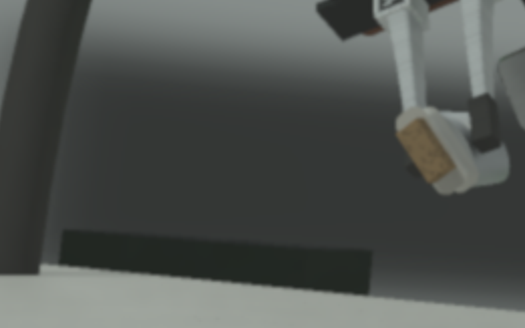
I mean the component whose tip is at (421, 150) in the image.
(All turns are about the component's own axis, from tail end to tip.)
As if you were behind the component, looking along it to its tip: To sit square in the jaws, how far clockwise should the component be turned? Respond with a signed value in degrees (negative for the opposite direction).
-16
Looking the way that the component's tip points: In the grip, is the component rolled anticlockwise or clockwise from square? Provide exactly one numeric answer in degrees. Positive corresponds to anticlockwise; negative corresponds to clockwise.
-16
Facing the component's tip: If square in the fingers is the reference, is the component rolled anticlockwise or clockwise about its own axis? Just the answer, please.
anticlockwise
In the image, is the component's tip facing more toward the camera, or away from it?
toward
